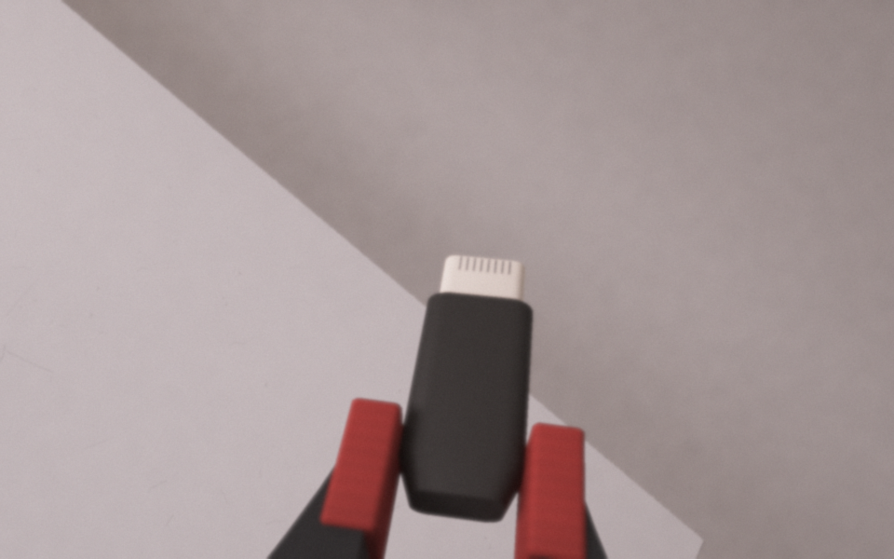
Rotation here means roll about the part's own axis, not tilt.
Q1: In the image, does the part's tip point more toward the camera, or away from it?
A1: Away
